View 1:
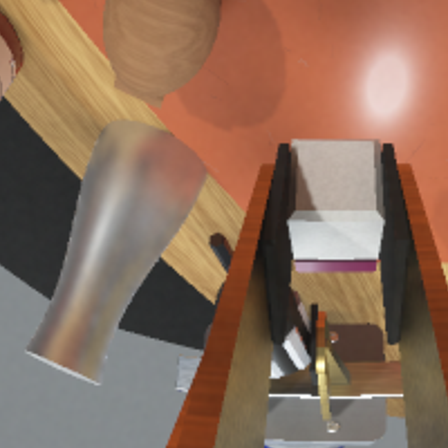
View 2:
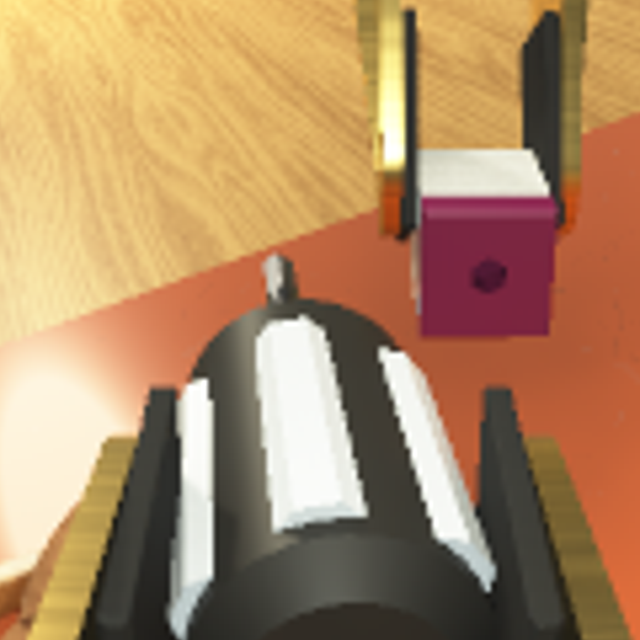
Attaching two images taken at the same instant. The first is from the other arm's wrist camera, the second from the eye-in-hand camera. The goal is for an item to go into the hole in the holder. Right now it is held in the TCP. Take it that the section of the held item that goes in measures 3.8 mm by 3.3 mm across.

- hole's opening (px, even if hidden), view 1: (335, 235)
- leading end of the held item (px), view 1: (216, 239)
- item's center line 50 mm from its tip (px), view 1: (265, 320)
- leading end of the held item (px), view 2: (278, 267)
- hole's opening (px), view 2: (488, 276)
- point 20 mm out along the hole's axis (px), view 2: (509, 354)
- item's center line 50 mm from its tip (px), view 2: (313, 484)
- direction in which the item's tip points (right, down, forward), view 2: [-0.08, -0.33, 0.94]
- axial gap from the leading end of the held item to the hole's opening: 0.0003 m
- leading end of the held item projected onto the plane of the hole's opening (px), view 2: (278, 266)
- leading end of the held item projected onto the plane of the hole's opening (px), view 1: (216, 239)
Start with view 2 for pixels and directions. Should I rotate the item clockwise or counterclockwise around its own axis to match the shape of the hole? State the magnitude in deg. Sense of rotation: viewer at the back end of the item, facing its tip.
Hard to tell from this view: probably between 9° clockwise and 22° counterclockwise. I'd look again from closer, or from another side.
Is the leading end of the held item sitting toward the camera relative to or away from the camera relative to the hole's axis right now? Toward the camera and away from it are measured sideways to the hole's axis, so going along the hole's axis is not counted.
toward
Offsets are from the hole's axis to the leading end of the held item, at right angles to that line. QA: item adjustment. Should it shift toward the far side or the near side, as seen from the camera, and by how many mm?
Far side, 3.6 mm
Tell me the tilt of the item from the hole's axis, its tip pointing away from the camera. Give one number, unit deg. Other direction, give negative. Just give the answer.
+2
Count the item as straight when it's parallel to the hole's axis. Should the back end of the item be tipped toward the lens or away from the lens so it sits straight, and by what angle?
Away from the lens, 2°
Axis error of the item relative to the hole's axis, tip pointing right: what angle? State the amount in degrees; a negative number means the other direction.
-6
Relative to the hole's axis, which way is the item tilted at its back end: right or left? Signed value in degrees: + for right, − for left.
+6
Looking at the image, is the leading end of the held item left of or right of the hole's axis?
left
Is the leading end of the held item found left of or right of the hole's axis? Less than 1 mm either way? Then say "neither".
left
